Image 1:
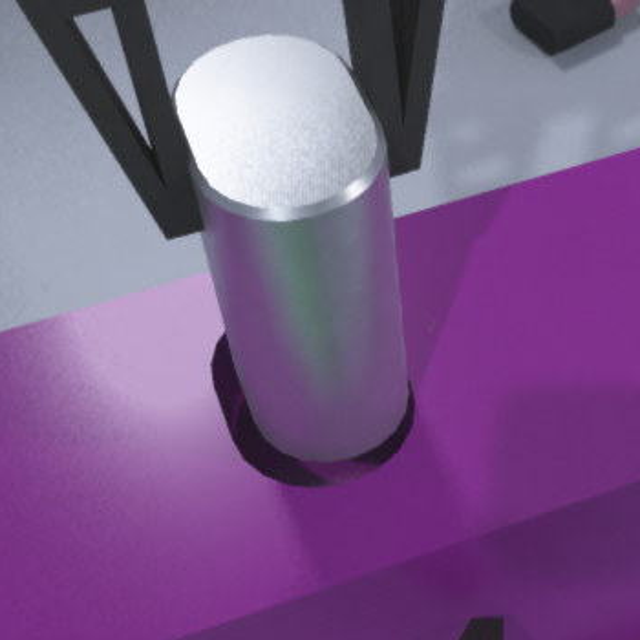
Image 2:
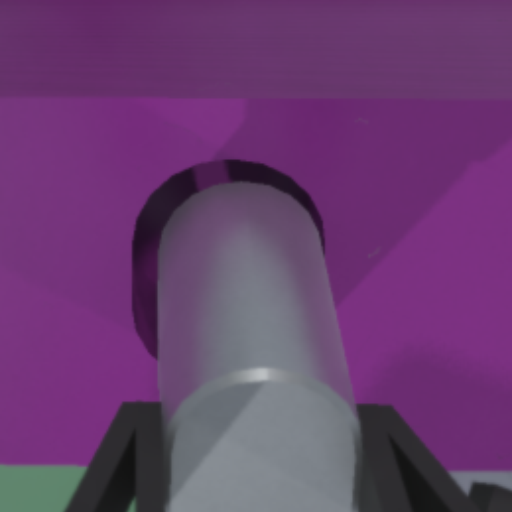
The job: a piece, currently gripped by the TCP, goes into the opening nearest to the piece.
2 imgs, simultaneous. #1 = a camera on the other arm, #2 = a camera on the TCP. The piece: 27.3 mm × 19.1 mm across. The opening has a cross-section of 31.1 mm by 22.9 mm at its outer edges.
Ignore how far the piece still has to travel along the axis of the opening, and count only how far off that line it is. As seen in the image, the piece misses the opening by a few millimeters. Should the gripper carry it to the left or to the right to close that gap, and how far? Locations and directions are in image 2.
To the left, 1 mm

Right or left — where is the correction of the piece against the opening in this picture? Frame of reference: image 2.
Left
